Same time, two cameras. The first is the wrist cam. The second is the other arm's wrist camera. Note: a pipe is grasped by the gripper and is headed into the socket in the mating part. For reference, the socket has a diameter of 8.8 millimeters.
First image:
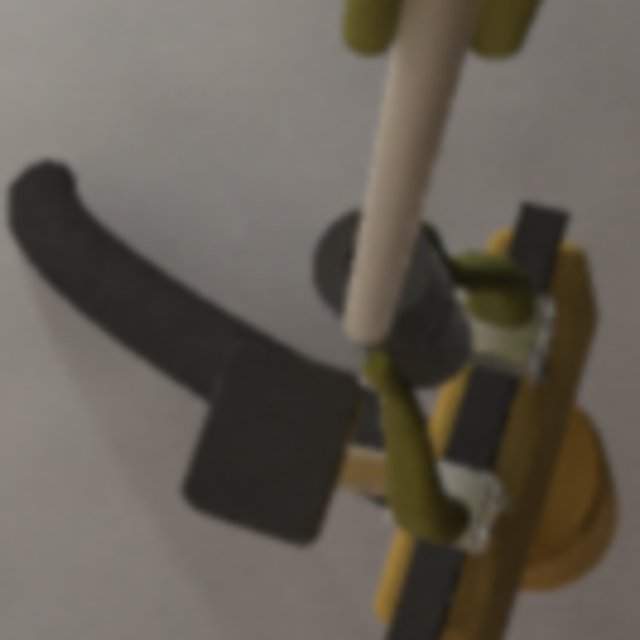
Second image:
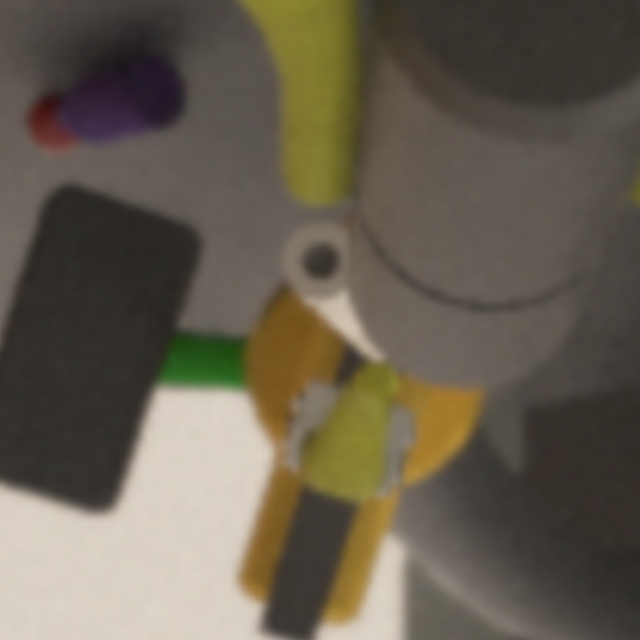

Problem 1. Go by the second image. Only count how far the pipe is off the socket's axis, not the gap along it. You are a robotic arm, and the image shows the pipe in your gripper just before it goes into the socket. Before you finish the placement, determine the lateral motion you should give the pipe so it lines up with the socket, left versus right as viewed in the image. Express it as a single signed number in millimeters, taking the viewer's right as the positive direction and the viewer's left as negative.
+13.0 mm
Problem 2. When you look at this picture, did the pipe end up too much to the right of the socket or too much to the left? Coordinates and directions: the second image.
left
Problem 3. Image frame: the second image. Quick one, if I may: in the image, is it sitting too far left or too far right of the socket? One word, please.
left
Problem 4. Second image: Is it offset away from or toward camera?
Away
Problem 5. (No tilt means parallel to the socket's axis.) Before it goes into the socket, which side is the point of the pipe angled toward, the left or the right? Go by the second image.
It's angled toward the left.
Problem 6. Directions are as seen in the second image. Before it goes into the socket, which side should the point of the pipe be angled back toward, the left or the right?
It should be angled back toward the right.
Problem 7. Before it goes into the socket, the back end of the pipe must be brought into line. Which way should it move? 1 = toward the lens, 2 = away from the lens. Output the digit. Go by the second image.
1
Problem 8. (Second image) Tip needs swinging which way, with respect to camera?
Away from the camera.
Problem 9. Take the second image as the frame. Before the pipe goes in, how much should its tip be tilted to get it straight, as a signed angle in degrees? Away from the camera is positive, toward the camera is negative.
+16°
